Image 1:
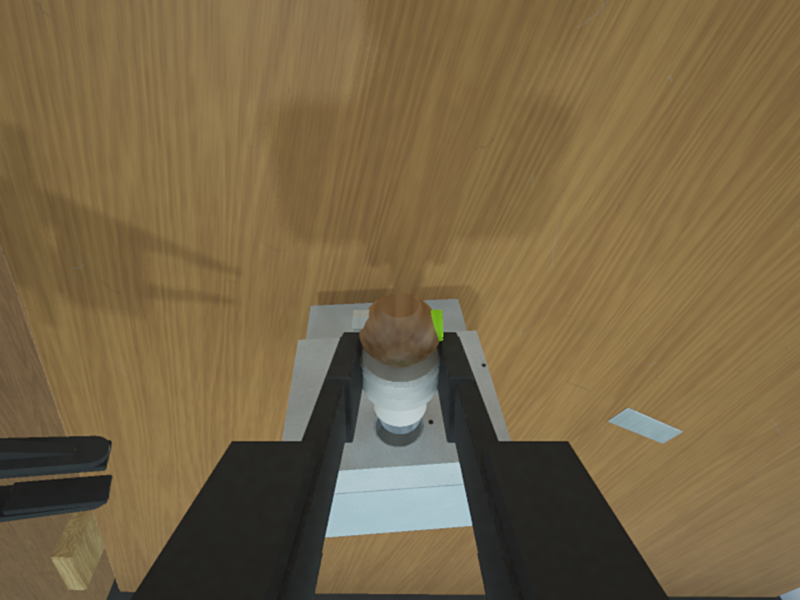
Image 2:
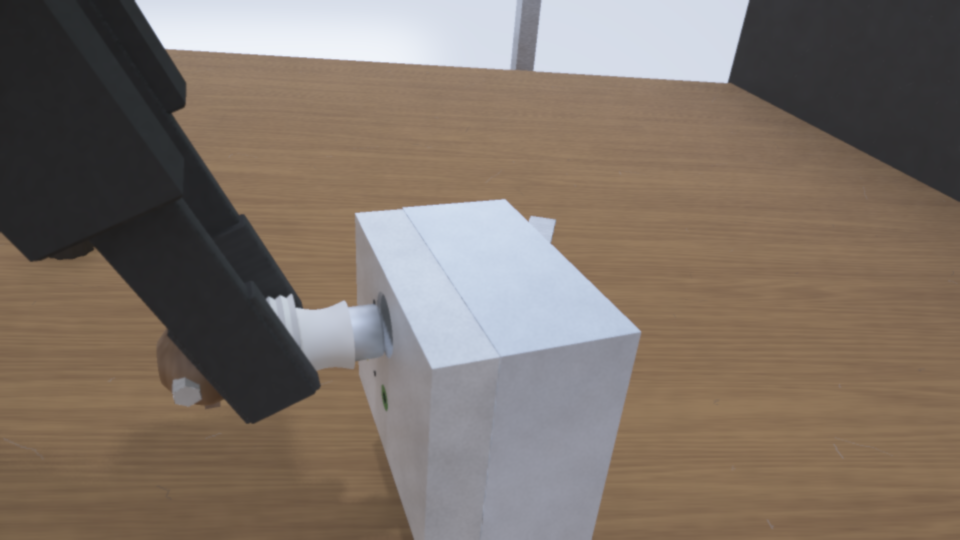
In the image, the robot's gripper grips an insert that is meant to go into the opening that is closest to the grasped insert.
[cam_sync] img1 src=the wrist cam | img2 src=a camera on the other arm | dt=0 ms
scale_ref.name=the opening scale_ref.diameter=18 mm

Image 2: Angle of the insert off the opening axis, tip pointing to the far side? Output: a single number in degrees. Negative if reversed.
0
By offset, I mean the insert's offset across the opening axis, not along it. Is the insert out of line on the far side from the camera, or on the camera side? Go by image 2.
On the far side from the camera, 1.9 mm.
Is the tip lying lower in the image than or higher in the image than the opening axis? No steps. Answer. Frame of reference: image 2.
lower
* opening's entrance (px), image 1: [398, 424]
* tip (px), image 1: [400, 417]
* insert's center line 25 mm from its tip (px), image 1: [400, 375]
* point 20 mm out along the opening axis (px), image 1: [398, 392]
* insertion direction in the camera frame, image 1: [0.00, 0.77, 0.64]
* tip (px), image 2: [378, 330]
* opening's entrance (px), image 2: [384, 324]
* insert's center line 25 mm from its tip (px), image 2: [290, 343]
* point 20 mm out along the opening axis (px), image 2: [314, 335]
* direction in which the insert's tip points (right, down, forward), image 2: [0.93, -0.11, 0.35]
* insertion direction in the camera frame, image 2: [0.93, -0.11, 0.35]
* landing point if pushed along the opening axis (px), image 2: [383, 329]
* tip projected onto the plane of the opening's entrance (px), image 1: [400, 419]
